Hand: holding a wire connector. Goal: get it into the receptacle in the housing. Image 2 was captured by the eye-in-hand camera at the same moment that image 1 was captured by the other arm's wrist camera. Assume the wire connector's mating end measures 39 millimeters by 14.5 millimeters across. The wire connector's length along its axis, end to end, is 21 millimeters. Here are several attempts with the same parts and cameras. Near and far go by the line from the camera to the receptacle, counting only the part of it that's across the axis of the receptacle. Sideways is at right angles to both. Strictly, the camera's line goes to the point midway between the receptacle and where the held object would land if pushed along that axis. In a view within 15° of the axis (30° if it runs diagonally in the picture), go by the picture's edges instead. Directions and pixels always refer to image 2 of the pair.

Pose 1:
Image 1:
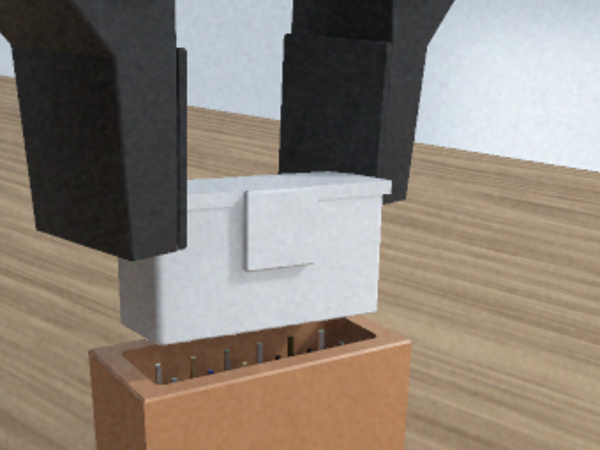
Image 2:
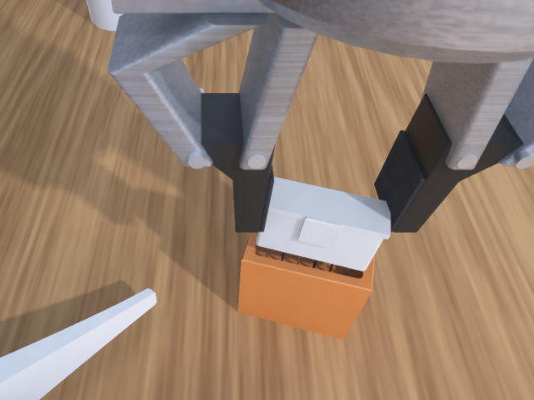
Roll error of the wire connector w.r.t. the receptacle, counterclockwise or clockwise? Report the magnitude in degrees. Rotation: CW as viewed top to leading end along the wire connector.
counterclockwise, 1°

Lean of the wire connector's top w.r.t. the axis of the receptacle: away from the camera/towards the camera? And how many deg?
away, 5°

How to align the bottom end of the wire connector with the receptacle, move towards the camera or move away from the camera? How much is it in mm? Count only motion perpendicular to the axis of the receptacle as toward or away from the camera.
away, 0.1 mm

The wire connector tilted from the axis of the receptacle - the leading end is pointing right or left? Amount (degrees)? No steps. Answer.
left, 3°
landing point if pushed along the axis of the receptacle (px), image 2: (309, 250)
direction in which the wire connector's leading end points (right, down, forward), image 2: [-0.03, 0.64, 0.76]

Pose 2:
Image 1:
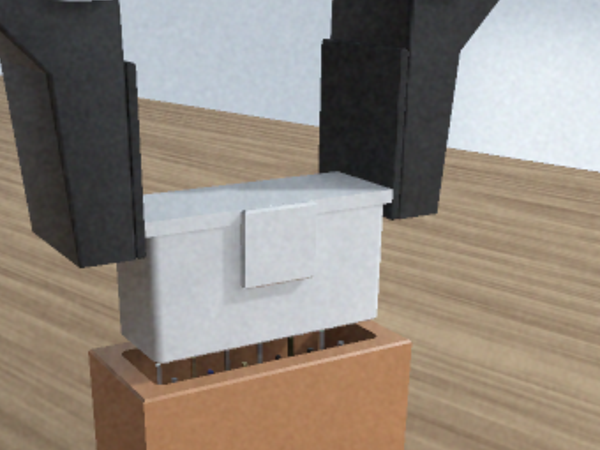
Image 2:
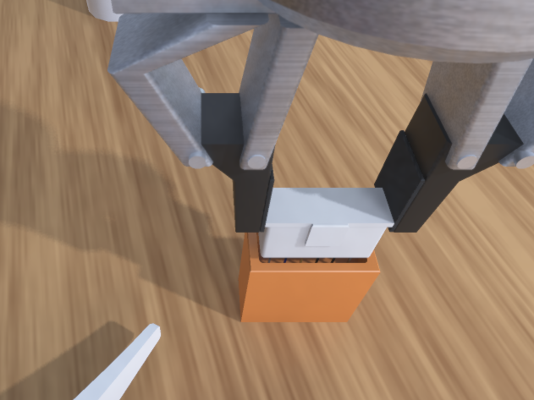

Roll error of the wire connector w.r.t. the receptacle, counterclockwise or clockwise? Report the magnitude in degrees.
0°

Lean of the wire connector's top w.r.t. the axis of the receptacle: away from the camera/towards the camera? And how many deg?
0°

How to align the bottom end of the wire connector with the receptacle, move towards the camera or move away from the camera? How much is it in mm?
0.0 mm

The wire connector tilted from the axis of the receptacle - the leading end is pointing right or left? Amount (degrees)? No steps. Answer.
0°
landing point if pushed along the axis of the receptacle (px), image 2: (310, 246)
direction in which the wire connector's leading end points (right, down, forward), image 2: [0.00, 0.59, 0.81]
